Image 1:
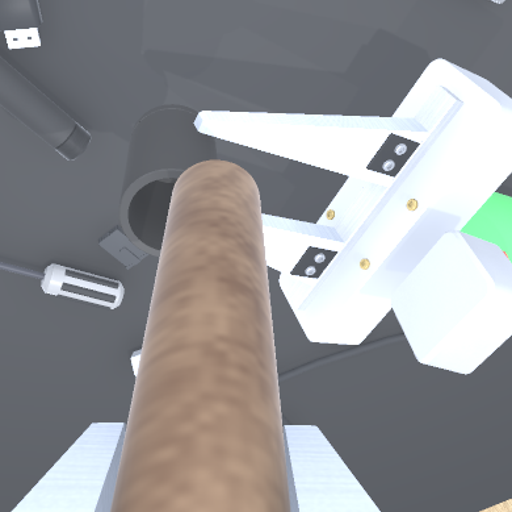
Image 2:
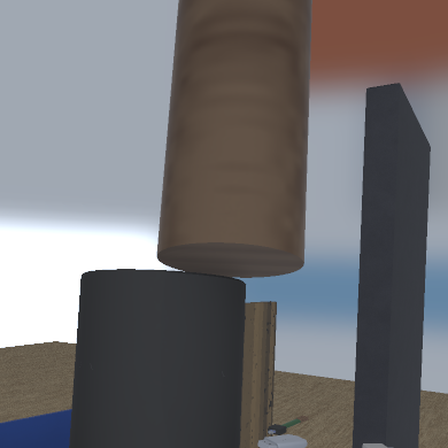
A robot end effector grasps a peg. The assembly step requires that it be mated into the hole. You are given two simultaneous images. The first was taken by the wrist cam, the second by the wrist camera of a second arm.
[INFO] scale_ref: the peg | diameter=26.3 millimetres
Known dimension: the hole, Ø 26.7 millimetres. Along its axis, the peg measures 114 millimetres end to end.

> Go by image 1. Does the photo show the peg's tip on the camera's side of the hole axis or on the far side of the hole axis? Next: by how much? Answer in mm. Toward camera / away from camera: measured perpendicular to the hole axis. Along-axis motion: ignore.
6.5 mm to the camera's side
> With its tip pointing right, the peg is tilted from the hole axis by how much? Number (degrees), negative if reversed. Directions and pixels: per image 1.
+4
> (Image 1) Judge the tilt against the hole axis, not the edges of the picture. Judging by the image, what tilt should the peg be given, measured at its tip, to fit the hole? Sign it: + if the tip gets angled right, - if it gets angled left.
-4°
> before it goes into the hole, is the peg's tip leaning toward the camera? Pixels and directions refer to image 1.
no
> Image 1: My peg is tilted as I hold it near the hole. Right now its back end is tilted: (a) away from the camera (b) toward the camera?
b
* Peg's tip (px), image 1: (215, 200)
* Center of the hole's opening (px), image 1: (171, 216)
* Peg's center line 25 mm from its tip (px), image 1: (213, 244)
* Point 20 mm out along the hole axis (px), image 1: (171, 254)
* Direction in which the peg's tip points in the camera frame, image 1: [0.02, -0.50, 0.87]
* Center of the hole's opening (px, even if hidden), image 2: (163, 279)
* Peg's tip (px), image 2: (229, 262)
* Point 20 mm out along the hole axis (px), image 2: (168, 180)
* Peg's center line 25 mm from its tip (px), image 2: (236, 134)
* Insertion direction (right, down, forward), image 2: [-0.05, 0.99, -0.09]
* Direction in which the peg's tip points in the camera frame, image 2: [-0.08, 0.98, -0.19]
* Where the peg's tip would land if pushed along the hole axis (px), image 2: (228, 277)
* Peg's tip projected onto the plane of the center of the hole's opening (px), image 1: (215, 196)
